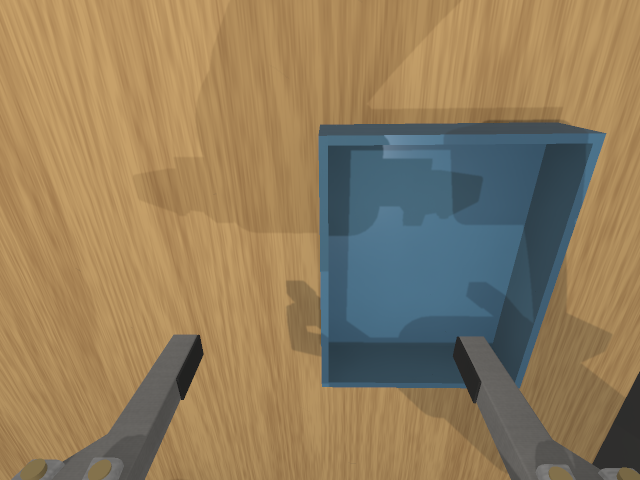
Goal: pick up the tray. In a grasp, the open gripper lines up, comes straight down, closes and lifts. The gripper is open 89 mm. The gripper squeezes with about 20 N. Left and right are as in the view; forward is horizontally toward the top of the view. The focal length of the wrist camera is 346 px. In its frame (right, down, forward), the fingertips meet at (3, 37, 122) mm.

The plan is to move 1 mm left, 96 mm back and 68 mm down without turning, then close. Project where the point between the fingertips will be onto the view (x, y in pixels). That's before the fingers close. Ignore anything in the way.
(323, 383)

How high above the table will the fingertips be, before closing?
19 mm

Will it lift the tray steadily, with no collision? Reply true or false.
false

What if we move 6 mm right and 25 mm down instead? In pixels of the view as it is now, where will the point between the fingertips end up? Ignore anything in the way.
(341, 303)

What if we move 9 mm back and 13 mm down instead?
(327, 338)
